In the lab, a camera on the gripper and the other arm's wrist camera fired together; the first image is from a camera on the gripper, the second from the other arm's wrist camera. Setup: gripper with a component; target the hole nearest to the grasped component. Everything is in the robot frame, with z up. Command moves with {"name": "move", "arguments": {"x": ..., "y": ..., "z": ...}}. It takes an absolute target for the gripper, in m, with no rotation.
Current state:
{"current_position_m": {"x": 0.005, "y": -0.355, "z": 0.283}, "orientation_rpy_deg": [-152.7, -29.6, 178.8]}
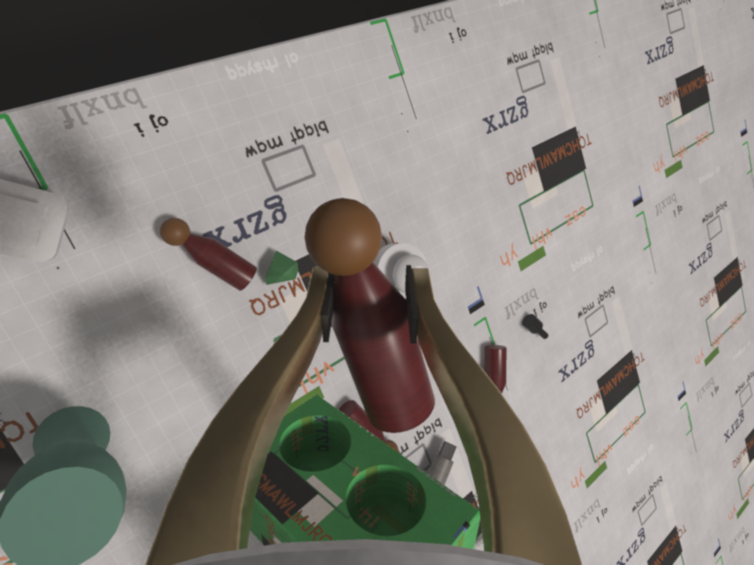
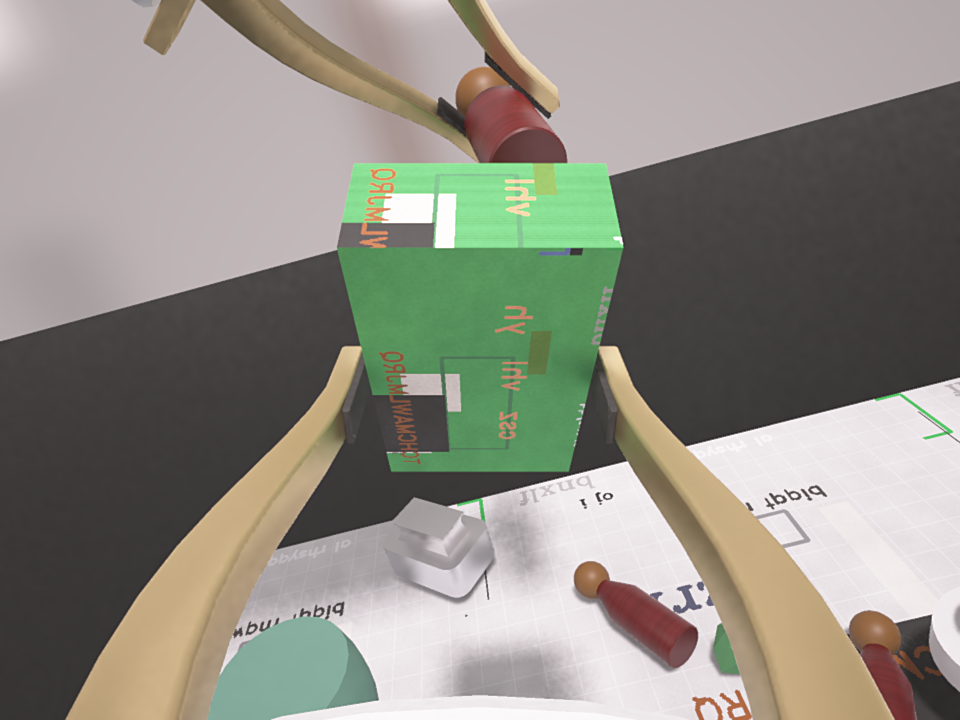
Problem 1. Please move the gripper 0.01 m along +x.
{"name": "move", "arguments": {"x": 0.015, "y": -0.355, "z": 0.283}}
